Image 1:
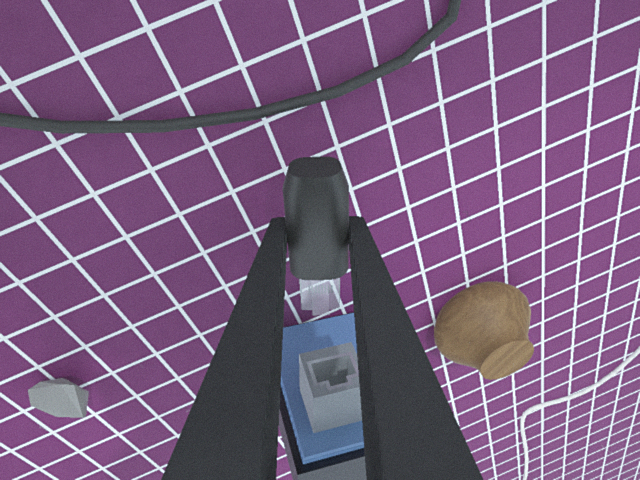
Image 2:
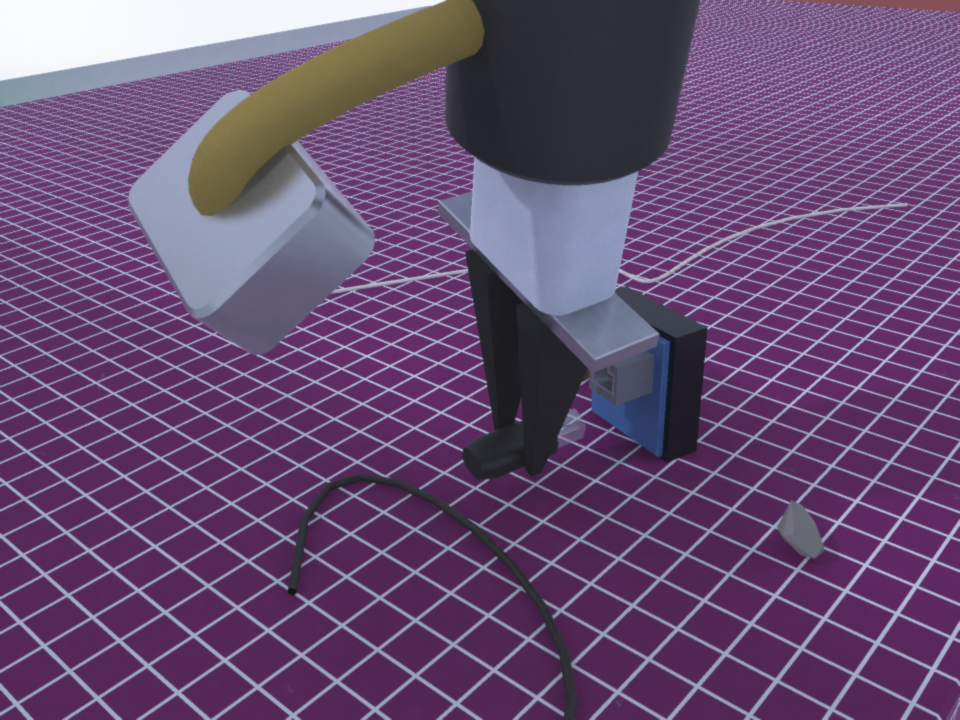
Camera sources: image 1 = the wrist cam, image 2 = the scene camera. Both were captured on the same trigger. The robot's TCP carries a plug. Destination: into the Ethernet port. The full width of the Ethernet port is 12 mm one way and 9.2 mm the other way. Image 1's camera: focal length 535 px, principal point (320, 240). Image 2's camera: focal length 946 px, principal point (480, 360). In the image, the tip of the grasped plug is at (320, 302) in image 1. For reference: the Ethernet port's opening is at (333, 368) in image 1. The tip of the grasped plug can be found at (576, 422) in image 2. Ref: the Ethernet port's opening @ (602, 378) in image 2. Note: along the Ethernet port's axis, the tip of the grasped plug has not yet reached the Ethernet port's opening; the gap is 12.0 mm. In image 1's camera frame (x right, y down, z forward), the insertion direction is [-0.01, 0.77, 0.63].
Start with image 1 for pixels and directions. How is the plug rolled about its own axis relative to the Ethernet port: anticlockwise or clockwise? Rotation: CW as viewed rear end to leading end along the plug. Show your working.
Across its leading end, its midline runs from (302, 302) to (339, 301)
Matched to the Ethernet port, that would run from (302, 306) to (338, 298)
So it's rolled about 16° clockwise
Answer: Clockwise
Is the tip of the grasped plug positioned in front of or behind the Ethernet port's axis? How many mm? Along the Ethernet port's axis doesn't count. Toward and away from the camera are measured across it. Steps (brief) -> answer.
Image 1: leading end at (320, 302), Ethernet port at (333, 368)
Image 2: leading end at (576, 422), Ethernet port at (602, 378)
Let g be the gap along the axis, d the offset away from image 1's camera, and s the offset to the right in image 1
s ≈ -4.5 mm
In image 1 it looks 19.7 mm out along the axis: 0.6 g + 0.8 d + 0.02 s = 19.7
In image 2 it looks 15.5 mm out along the axis: 0.84 g + 0.44 d + 0.33 s = 15.5
Solving: g = 12.0 mm, d = 15.8 mm
Answer: Behind, 15.8 mm
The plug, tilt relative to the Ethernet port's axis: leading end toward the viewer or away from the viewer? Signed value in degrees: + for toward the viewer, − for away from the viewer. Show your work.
If it were straight, the plug would be seen about 44° from end-on
It's seen about 43° from end-on
Its rear end leans 44 - 43 = 1° toward the viewer, so its leading end points away from the viewer
Answer: -1
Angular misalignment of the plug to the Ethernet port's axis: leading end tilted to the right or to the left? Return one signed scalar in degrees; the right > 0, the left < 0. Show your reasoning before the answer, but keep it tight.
Leading end at (320, 302)
30 mm back along its center line: (317, 226)
If it were straight, that would be at (322, 225)
The difference has a component of 4.6 px to the left
At about 3.67 px/mm, that's 4.6 / 3.67 = 1.3 mm
Its rear end leans asin(1.3 / 30) = 2° that way, so its leading end points to the right
Answer: 2
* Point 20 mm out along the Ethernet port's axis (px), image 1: (335, 323)
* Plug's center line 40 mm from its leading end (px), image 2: (492, 455)
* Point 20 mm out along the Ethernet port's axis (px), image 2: (560, 392)
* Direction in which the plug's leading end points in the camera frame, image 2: [0.83, -0.28, 0.48]
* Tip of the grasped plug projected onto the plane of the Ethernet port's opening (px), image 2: (600, 413)
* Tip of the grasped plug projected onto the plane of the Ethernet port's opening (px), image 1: (320, 328)
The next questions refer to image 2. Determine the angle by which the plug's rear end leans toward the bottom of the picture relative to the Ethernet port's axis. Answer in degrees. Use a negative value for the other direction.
2
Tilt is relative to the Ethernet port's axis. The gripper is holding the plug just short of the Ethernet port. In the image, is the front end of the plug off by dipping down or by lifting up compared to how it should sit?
up
